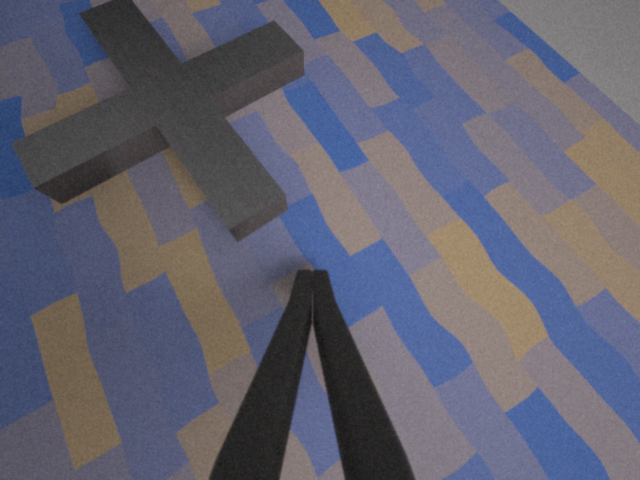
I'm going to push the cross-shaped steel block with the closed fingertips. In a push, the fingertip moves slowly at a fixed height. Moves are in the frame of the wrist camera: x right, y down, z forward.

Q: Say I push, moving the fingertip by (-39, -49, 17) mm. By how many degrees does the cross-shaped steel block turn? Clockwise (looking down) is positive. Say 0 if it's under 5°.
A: 0

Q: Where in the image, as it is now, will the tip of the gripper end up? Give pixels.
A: (228, 170)

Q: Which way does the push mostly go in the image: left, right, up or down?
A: up

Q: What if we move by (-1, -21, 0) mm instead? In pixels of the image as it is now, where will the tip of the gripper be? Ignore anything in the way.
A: (310, 231)

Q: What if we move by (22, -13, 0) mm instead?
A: (366, 251)
